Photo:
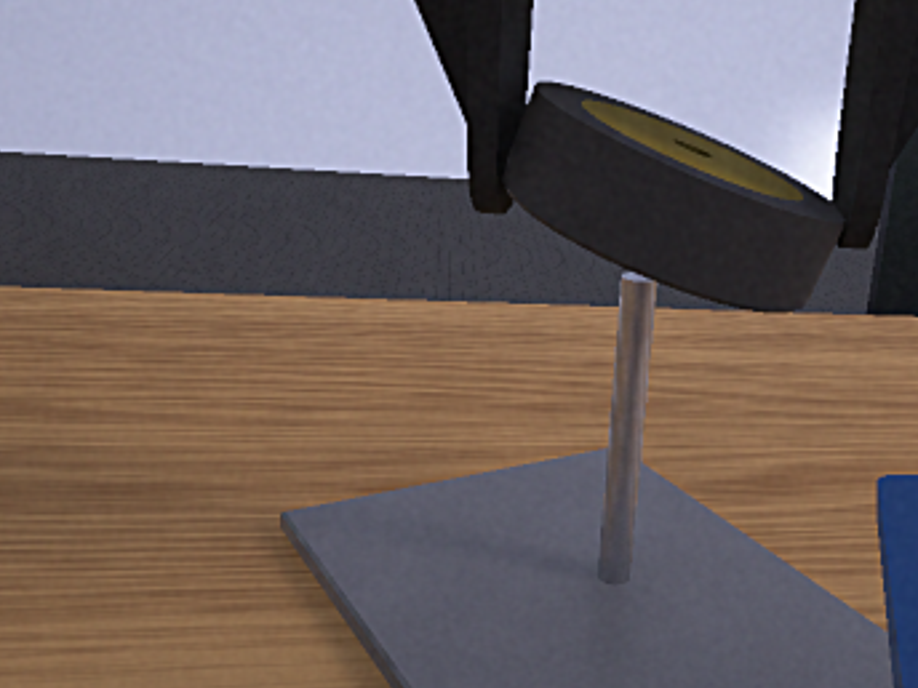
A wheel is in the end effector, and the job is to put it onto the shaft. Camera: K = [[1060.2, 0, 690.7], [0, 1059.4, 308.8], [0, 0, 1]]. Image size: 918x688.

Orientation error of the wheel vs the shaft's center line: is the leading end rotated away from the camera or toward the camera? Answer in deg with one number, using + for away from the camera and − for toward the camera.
+1
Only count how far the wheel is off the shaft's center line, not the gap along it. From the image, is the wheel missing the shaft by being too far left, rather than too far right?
No
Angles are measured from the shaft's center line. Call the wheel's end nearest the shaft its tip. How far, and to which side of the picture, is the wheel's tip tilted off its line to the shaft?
18° to the left
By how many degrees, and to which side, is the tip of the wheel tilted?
18° to the left
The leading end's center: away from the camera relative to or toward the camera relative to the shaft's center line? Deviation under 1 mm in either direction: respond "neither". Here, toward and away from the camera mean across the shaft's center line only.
toward
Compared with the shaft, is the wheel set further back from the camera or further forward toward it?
Further forward
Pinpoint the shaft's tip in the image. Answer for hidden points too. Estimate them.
(639, 277)
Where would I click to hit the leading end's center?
(655, 239)
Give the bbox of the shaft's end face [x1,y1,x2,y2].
[621, 272, 657, 281]
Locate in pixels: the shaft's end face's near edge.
(639, 281)
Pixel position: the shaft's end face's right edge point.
(657, 278)
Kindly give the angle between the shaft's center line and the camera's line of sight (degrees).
76°
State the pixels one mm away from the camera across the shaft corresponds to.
1.6
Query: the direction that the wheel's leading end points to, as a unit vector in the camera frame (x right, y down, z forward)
[-0.39, 0.88, 0.26]
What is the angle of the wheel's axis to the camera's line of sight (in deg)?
78°
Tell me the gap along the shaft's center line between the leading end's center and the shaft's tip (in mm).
9 mm
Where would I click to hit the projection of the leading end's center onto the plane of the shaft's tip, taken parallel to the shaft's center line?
(650, 296)
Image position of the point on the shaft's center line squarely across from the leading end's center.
(644, 223)
